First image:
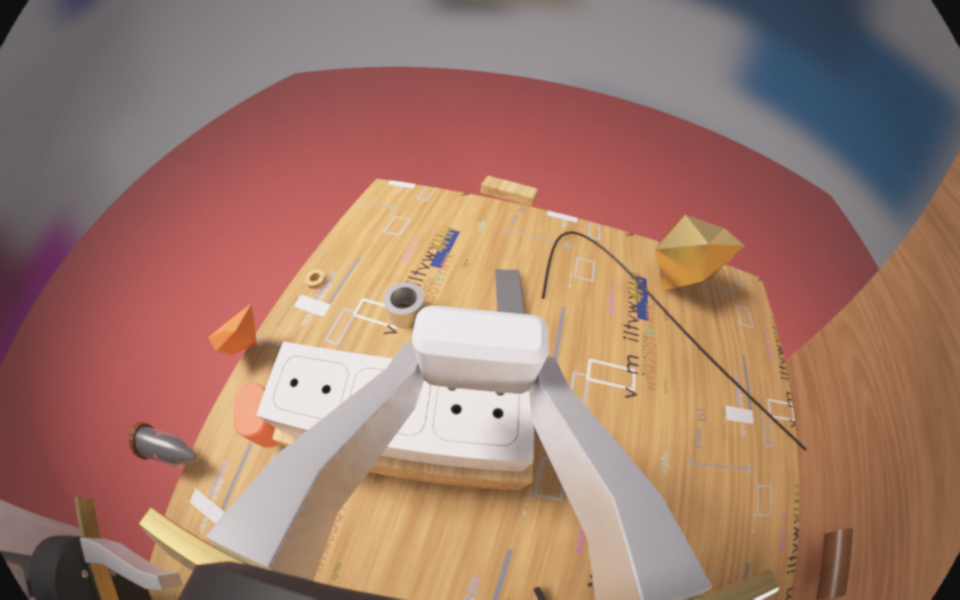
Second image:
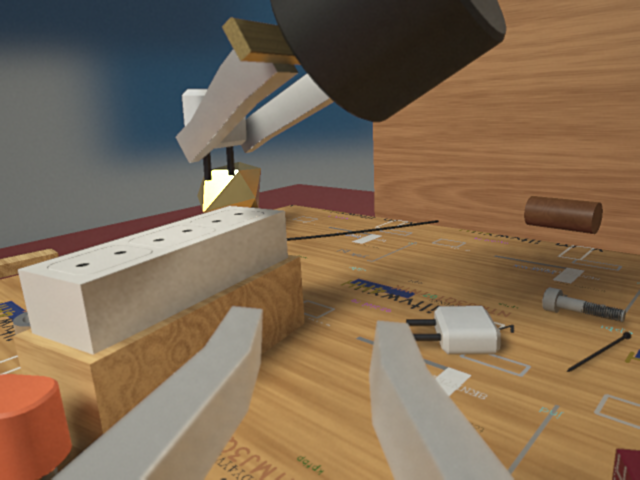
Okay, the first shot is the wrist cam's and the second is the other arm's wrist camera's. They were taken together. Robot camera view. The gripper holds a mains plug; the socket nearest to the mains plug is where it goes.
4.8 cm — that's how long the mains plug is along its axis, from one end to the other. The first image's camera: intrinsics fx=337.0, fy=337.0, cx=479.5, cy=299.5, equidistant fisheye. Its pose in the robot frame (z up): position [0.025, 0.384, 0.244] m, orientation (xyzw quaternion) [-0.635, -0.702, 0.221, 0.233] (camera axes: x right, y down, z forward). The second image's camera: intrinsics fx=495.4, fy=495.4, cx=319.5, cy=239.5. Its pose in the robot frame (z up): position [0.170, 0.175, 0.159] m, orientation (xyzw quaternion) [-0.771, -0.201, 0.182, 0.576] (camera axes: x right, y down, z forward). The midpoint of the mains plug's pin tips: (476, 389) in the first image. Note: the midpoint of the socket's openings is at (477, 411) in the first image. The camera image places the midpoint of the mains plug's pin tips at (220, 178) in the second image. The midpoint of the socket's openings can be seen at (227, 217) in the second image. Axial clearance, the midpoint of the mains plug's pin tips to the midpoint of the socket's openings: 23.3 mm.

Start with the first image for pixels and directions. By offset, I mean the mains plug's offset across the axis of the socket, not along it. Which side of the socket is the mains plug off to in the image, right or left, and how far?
Left, 1 mm
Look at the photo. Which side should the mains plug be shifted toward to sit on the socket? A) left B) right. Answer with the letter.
B
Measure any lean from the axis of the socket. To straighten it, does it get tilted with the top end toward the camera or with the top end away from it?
Top away
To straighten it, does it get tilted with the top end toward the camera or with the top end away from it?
Top away
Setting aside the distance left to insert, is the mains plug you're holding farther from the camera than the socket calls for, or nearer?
Farther
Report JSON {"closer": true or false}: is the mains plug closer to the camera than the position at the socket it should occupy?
{"closer": false}
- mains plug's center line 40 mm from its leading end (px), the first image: (480, 342)
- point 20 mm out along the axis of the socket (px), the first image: (479, 395)
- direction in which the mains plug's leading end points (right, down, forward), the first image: [-0.04, 0.57, 0.82]
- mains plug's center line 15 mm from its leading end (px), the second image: (218, 151)
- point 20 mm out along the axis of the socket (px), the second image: (224, 183)
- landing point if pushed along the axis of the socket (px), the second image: (224, 217)
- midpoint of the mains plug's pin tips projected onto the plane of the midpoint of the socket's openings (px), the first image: (474, 408)
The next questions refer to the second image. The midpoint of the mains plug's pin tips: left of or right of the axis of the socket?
left
